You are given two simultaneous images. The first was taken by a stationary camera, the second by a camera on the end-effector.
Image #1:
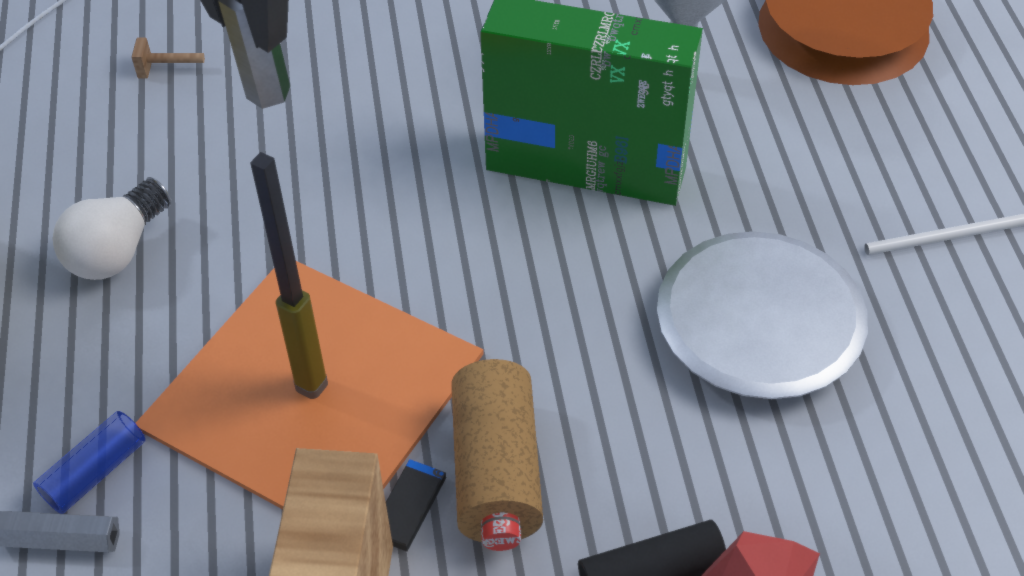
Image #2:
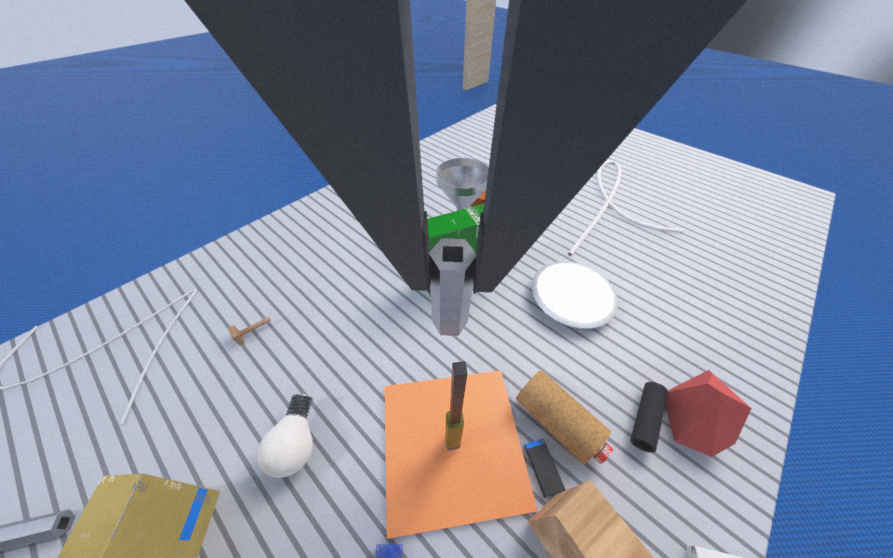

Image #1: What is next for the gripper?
Tilt the held hex adapter's rear end 2° right and 2° away from the camera, pivoting on its leading end. Roll it 10° counterclockwise, as seen from its rear end. Shift the held hex adapter 7 mm left and 11 mm towards the camera. Then slide it straight on.

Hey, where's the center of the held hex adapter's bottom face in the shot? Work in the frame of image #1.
[268, 92]

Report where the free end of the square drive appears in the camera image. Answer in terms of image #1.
[262, 160]

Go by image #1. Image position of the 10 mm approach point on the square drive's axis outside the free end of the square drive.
[257, 140]

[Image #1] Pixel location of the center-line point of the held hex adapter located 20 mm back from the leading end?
[257, 50]

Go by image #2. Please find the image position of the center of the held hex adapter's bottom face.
[449, 321]

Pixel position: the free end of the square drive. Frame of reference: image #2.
[459, 368]

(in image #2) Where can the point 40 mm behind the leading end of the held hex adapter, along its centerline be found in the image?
[452, 263]

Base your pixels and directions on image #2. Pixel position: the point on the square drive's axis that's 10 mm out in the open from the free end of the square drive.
[460, 358]

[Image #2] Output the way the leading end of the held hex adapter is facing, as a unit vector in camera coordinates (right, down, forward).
[-0.02, 0.59, 0.81]

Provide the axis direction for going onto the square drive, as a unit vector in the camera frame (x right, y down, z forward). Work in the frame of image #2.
[-0.02, 0.64, 0.77]

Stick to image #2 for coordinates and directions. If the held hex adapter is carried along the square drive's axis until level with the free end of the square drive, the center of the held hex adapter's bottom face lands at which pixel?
[449, 344]

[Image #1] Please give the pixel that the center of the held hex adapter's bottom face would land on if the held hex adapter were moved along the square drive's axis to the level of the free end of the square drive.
[277, 134]

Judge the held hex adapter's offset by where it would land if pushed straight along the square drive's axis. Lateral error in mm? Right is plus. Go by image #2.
-6 mm

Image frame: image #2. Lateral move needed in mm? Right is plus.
6 mm
